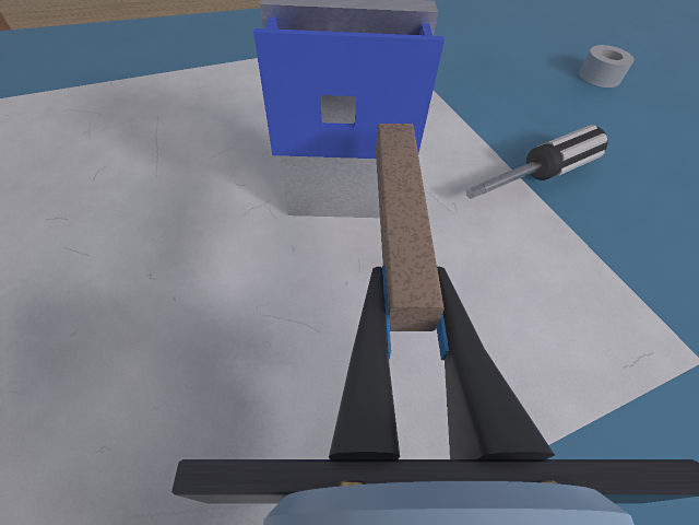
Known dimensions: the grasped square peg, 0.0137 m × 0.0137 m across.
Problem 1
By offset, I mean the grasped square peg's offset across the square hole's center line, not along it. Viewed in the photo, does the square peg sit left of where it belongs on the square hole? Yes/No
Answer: No

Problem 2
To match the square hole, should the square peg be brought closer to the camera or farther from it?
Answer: Closer
